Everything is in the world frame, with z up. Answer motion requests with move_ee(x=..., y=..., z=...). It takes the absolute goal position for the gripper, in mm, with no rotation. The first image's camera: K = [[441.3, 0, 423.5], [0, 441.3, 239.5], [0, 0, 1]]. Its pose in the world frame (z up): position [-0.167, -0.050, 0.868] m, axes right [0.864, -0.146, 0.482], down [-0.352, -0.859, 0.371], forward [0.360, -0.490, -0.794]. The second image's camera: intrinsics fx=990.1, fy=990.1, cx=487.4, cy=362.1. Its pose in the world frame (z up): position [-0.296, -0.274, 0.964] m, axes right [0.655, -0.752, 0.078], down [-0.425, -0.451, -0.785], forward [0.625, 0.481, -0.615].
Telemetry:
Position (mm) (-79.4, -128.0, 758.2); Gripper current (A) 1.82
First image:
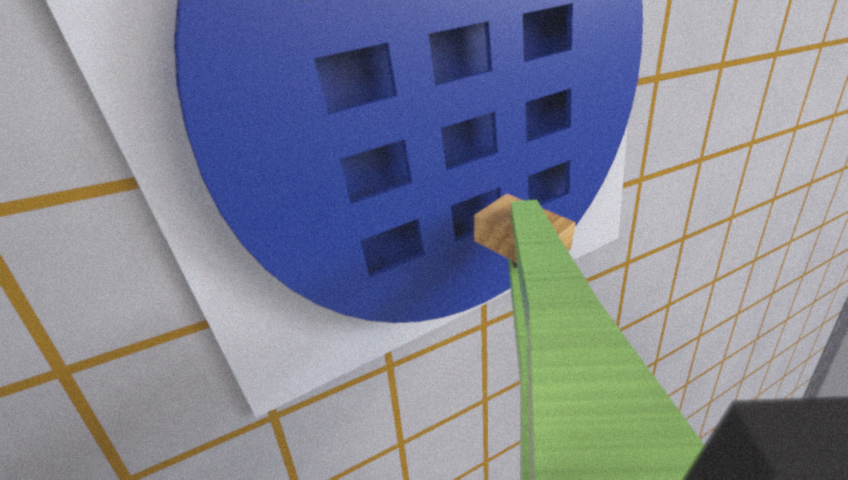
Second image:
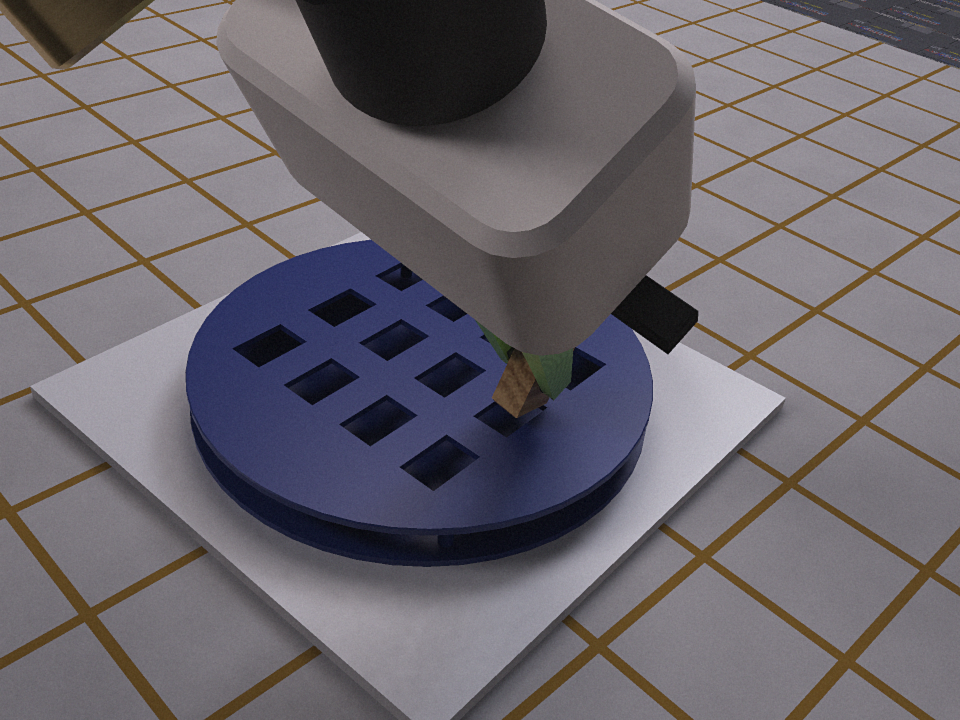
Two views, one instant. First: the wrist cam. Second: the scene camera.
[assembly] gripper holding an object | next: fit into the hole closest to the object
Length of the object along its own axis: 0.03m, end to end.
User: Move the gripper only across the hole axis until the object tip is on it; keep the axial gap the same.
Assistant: move_ee(x=-82.3, y=-127.2, z=758.2)
